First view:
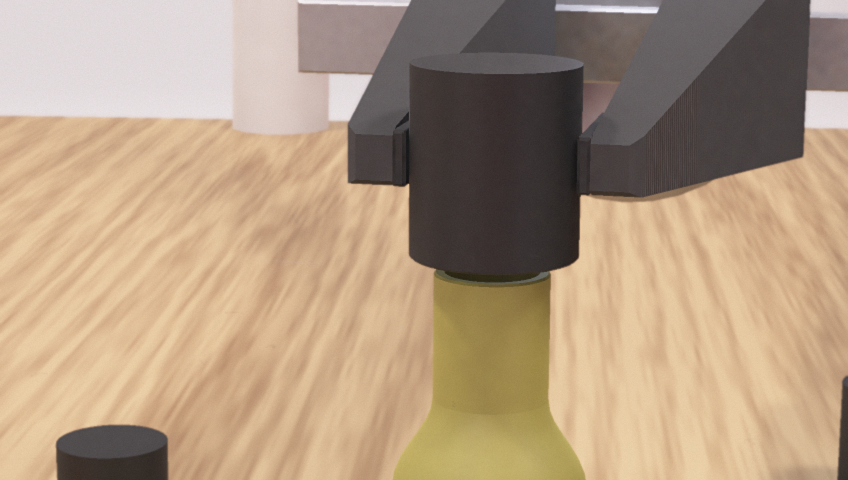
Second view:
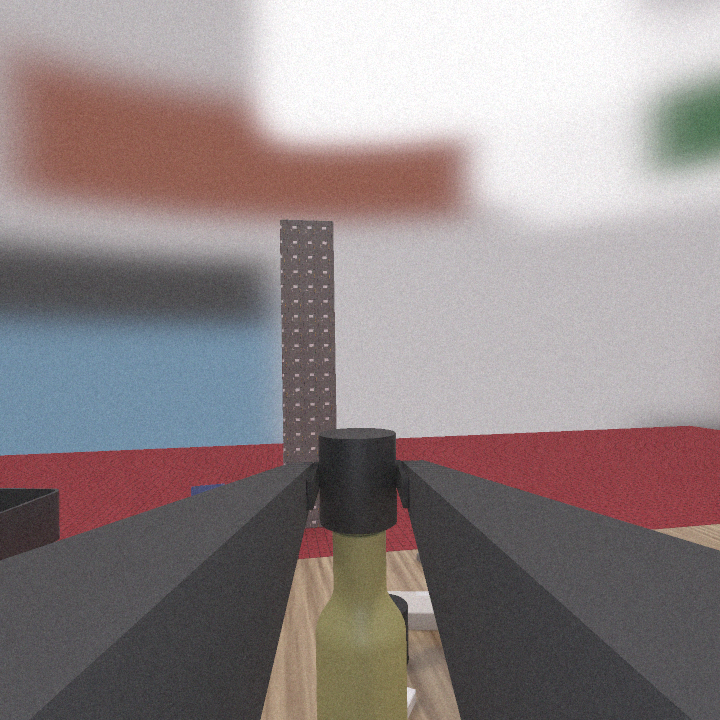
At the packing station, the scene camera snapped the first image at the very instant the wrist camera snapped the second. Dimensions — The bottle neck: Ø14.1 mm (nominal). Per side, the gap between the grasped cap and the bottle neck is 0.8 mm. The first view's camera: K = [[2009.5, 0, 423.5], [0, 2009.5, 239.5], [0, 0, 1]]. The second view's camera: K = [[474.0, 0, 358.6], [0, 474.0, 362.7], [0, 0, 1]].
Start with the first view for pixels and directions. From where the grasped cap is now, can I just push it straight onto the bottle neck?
Yes. It's lined up and straight, so slide it straight on.
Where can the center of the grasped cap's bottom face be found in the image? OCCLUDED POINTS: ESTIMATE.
[493, 256]
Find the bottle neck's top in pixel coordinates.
[492, 271]
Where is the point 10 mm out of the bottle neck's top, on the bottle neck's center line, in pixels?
[493, 189]
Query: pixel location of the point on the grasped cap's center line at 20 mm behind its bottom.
[496, 90]
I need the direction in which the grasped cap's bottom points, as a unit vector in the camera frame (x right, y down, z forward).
[-0.01, 0.98, 0.21]
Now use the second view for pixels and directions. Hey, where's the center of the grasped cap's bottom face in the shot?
[358, 521]
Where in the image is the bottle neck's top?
[359, 527]
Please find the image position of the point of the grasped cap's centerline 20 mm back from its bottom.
[357, 445]
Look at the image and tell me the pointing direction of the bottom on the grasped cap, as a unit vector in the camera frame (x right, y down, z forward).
[0.02, 1.00, 0.00]
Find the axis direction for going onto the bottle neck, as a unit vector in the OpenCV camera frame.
[0.02, 1.00, 0.00]
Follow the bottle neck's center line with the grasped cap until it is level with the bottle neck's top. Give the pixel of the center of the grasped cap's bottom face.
[358, 527]
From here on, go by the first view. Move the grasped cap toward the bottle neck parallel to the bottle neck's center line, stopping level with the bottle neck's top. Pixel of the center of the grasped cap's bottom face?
[493, 271]
